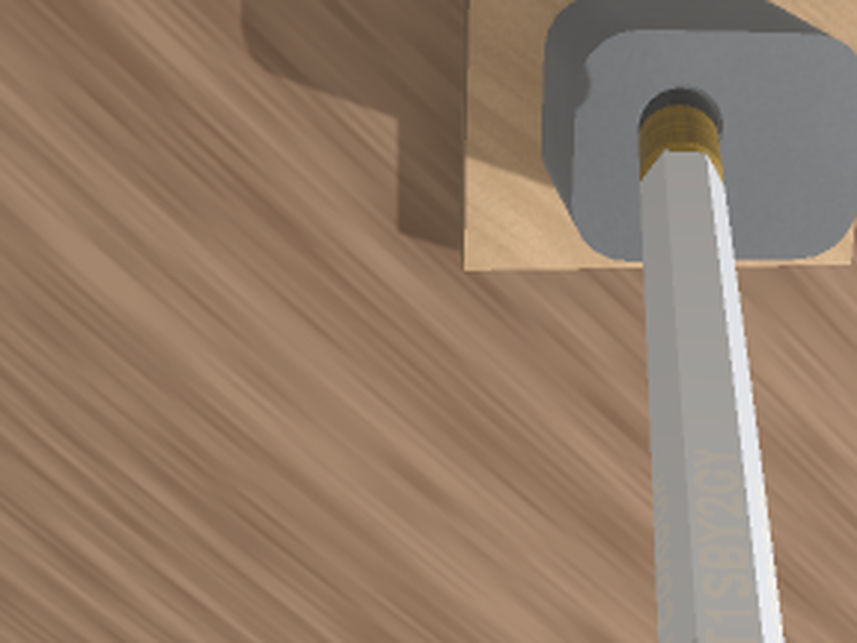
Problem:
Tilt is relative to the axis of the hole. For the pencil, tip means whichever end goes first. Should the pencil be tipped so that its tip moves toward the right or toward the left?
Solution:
Its tip should move toward the left.

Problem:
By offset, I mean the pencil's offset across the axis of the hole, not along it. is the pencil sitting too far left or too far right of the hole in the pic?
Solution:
too far left

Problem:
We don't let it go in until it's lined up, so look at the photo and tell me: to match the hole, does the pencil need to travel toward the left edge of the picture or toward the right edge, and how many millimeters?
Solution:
Toward the right edge, 2 mm

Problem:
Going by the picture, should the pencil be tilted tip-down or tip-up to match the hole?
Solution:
tip-down

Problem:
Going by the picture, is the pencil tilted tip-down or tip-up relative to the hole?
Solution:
tip-up

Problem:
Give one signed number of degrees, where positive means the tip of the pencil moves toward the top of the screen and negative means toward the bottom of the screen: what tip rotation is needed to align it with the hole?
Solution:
-13.4

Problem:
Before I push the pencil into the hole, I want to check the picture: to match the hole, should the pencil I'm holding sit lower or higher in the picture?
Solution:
lower
